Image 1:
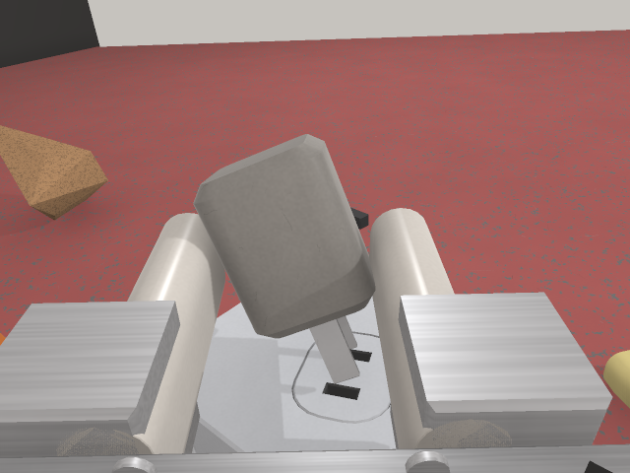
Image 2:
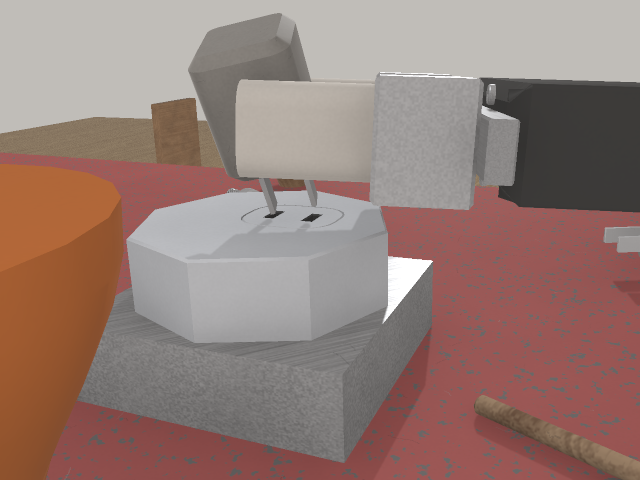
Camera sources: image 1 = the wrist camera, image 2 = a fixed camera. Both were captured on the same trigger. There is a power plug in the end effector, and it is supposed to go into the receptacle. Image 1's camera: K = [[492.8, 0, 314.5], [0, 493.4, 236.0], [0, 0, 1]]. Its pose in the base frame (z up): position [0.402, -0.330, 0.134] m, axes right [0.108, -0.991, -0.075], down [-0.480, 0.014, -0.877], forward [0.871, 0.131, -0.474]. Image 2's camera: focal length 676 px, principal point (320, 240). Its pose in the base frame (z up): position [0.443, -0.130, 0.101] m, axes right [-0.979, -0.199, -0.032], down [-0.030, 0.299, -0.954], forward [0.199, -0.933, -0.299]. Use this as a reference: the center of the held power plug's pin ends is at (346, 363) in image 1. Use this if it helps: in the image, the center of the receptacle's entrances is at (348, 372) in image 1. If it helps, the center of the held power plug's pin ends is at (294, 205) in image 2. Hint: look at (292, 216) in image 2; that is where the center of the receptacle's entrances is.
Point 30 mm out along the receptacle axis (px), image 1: (342, 268)
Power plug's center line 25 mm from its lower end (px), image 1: (307, 273)
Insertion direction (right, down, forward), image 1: [0.07, 0.88, 0.47]
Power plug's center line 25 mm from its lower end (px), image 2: (271, 131)
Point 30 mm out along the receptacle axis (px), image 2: (288, 116)
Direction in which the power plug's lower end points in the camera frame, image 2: [0.24, 0.80, 0.55]
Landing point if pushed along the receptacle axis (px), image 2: (295, 216)
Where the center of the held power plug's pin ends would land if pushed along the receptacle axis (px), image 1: (347, 374)
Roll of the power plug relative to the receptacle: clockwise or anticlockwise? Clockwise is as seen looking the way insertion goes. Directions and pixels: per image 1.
Anticlockwise
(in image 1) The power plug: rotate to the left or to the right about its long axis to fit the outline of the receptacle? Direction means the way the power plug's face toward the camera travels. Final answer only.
Left
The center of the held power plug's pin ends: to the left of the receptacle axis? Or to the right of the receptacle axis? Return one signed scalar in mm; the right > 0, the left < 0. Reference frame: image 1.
-0.2
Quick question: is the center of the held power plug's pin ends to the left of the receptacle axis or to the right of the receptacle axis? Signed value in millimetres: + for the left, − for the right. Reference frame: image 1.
0.2
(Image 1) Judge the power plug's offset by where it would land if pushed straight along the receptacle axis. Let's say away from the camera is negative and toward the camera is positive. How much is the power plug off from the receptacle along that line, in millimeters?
+0.7 mm
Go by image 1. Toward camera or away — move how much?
0.7 mm away from the camera.
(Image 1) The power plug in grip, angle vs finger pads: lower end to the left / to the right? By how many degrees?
21° right
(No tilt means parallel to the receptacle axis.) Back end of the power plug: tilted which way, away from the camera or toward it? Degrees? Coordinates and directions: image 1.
Away from the camera, 11°
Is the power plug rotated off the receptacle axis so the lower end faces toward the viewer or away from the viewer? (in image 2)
Away
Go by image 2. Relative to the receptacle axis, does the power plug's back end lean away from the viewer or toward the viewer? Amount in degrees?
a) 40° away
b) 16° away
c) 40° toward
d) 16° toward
d
